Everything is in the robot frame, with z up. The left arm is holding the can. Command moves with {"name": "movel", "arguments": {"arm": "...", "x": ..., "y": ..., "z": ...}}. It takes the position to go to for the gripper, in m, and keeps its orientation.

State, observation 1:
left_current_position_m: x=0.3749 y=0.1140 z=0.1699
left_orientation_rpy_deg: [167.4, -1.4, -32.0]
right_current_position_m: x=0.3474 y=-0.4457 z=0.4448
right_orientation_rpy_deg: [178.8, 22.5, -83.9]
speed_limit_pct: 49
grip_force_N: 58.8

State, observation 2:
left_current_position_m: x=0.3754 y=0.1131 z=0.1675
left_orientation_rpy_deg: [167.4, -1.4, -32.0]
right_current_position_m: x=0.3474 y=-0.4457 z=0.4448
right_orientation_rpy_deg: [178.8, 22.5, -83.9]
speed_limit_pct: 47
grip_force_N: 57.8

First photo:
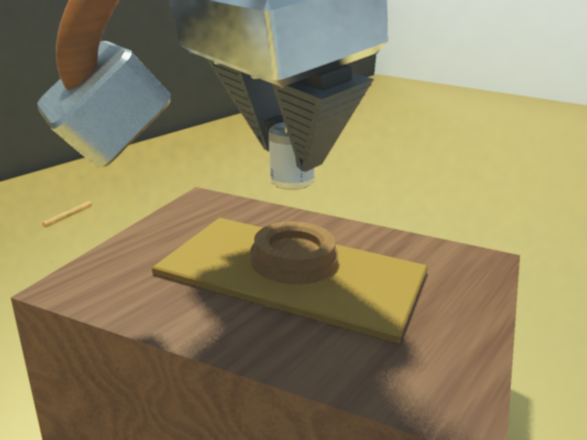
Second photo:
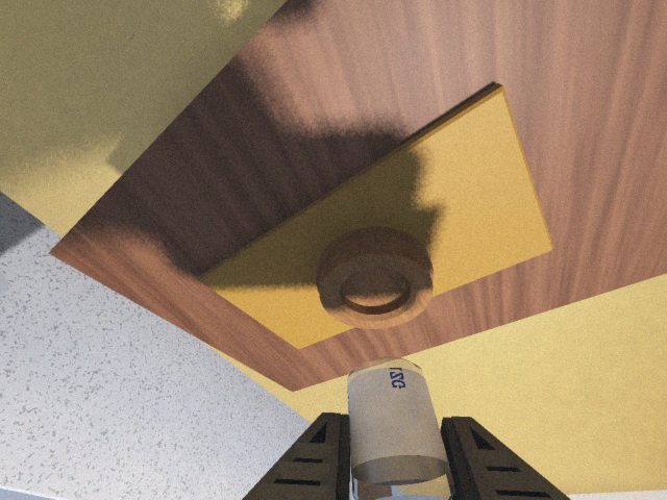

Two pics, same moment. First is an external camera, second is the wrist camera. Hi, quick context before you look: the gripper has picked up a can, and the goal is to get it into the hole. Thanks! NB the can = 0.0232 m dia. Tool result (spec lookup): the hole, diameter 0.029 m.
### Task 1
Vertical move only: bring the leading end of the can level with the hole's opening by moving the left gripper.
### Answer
{"name": "movel", "arguments": {"arm": "left", "x": 0.3754, "y": 0.1131, "z": 0.1337}}
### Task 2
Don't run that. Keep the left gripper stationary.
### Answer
{"name": "movel", "arguments": {"arm": "left", "x": 0.3754, "y": 0.1131, "z": 0.1675}}
